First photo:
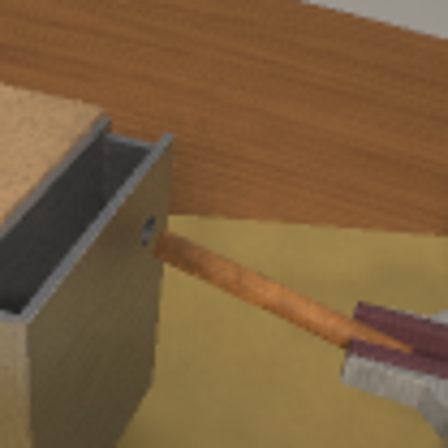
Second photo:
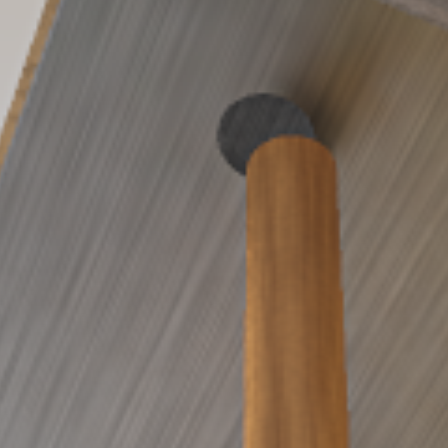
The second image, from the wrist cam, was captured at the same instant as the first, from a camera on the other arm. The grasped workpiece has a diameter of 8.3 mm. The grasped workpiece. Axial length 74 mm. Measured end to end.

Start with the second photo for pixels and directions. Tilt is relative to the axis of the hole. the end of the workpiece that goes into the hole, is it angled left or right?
left
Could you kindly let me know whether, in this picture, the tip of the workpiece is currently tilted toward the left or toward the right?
The tip is tilted toward the left.
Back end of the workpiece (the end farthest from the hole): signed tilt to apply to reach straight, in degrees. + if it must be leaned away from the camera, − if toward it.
-6°
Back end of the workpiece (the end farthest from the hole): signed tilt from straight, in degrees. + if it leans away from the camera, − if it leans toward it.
6°
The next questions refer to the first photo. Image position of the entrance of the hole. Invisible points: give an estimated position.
(148, 231)
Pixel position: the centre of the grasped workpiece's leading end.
(159, 243)
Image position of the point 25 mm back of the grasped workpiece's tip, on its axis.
(241, 282)
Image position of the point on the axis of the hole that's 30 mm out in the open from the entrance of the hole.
(252, 260)
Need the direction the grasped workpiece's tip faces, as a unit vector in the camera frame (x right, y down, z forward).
[-0.87, -0.44, 0.24]
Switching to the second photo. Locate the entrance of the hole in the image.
(265, 138)
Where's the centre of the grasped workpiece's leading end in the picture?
(291, 169)
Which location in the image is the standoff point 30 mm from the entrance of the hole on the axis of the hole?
(228, 324)
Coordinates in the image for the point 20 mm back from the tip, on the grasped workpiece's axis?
(294, 316)
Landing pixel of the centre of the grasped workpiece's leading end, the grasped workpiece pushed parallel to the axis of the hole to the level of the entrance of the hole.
(295, 150)
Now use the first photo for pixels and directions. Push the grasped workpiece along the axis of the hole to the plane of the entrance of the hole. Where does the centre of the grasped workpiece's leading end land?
(147, 239)
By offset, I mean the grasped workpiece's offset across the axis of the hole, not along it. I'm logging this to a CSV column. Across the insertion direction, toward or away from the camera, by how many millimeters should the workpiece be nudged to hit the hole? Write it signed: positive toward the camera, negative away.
1.8
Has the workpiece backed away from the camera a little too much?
Yes
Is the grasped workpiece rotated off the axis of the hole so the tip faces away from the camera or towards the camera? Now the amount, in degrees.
1° towards
